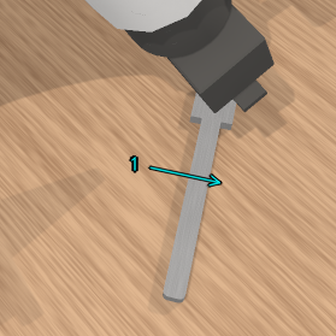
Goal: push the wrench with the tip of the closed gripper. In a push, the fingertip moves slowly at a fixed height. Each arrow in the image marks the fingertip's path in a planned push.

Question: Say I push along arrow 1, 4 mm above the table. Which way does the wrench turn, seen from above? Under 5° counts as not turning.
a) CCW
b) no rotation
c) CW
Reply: a
